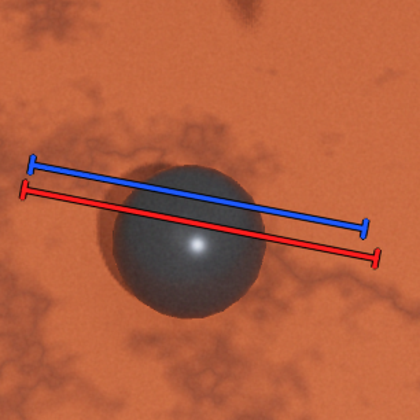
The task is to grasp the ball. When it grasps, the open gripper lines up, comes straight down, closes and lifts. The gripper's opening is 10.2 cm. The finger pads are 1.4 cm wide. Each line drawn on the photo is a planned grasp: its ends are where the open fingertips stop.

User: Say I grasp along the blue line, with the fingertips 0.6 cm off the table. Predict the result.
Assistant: A finger catches its edge, and pushes it aside.
